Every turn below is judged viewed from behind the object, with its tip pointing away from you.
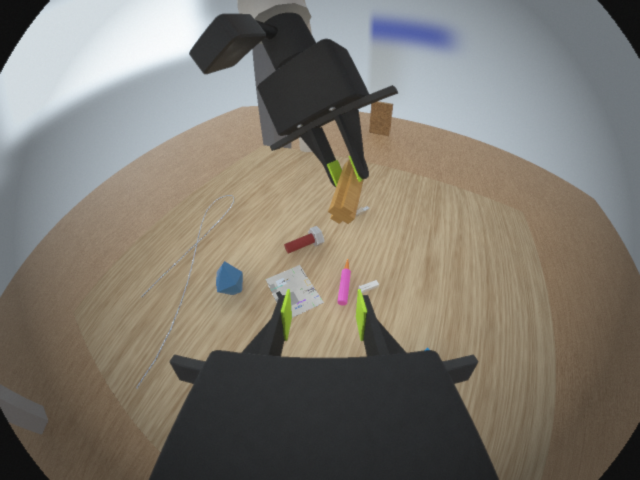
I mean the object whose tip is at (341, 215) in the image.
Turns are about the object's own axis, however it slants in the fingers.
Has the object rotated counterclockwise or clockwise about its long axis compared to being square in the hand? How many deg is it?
26.0° clockwise
